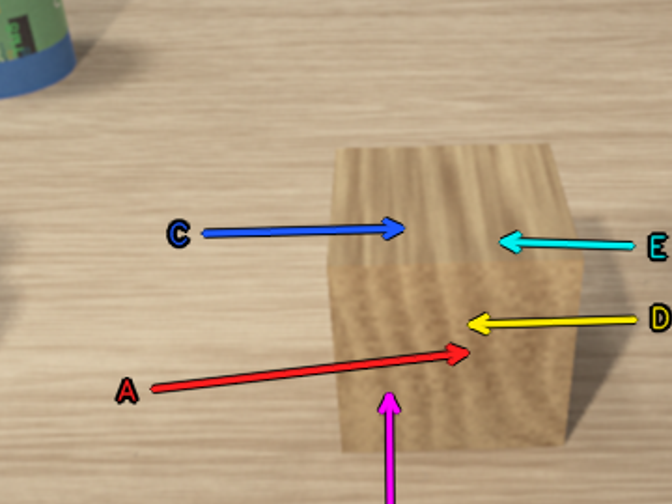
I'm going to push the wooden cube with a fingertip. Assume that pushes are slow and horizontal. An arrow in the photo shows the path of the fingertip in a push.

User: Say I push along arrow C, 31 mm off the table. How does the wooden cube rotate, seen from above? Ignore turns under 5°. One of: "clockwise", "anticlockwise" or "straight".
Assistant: clockwise
